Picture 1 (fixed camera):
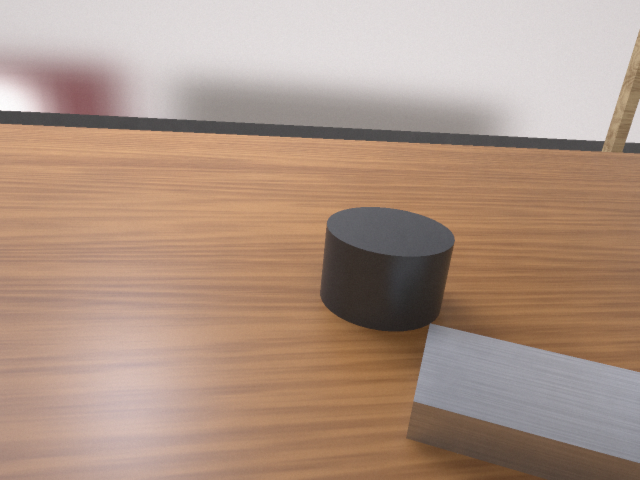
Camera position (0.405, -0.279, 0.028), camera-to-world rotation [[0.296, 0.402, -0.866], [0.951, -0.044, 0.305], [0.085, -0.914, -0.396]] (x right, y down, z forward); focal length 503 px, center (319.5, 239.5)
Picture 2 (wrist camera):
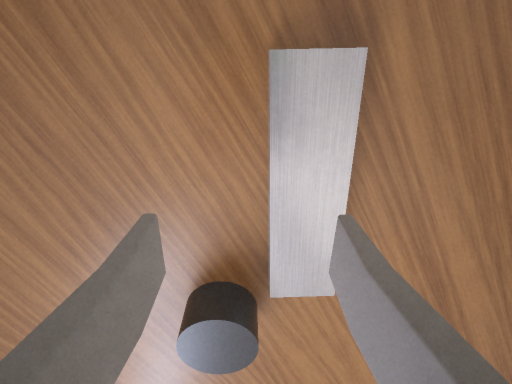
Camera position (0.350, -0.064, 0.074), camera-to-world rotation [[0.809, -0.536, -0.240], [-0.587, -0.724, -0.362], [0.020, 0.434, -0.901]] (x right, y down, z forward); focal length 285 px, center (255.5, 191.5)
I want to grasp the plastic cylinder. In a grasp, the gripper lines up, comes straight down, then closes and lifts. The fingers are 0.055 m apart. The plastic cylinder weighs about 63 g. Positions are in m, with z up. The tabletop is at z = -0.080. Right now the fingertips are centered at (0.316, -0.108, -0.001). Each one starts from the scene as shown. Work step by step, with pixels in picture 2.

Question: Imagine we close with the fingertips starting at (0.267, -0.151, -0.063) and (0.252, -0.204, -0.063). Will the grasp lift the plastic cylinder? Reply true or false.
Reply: Open fingertips: (226, 270) and (256, 328)
Their height above the table: 0.017 m
Way in: a finger hits the plastic cylinder at (241, 353).
Answer: false

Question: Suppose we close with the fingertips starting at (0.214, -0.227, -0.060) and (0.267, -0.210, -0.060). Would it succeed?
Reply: Open fingertips: (234, 370) and (279, 327)
Their height above the table: 0.020 m
Way in: clear.
The fingers overlap it by 0.013 m from their tips.
They meet a corner or a slope.
That's too steep for friction to hold.
Answer: No.
